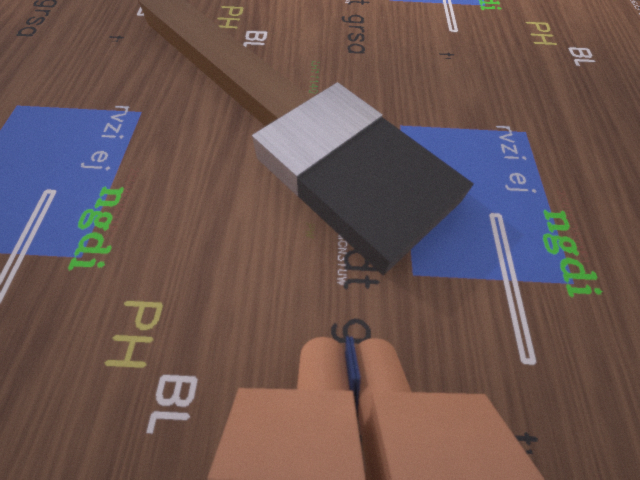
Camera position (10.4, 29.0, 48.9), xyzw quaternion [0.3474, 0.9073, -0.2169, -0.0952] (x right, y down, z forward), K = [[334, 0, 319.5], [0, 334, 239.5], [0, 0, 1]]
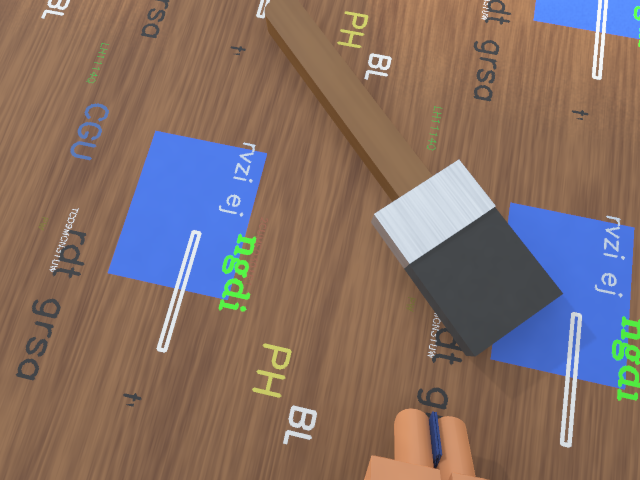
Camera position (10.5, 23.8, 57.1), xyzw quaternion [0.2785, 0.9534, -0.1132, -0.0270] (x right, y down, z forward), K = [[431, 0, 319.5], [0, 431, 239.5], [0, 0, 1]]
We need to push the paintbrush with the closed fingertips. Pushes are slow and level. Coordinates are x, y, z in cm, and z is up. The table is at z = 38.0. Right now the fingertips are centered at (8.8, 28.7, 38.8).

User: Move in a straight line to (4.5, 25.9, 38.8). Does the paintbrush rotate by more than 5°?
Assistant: Yes
